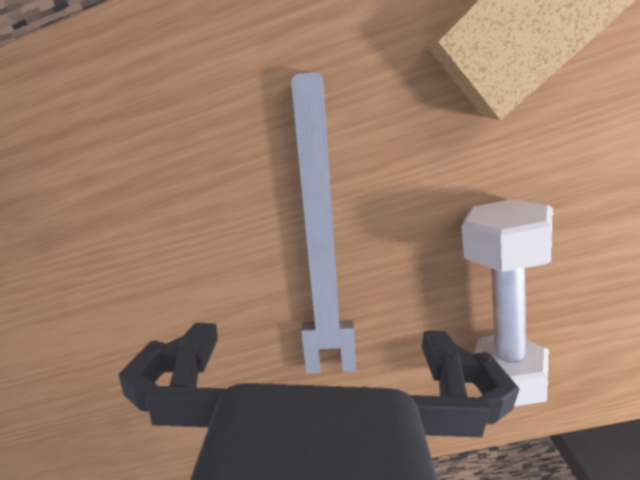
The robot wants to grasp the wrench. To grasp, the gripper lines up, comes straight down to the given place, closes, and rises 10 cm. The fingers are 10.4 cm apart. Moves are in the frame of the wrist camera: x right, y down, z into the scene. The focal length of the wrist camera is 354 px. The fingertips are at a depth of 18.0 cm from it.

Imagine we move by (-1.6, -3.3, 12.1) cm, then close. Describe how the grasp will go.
It's held firmly, and lifts cleanly.

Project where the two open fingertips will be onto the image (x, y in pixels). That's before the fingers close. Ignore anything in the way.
(239, 255) and (361, 259)

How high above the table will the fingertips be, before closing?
0.9 cm

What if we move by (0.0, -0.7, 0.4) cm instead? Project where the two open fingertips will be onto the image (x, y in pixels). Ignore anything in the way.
(219, 316) and (419, 323)

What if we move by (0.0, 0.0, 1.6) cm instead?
(225, 323) and (413, 330)

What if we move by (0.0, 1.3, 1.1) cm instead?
(223, 349) and (416, 356)

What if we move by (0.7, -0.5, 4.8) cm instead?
(250, 303) and (412, 309)
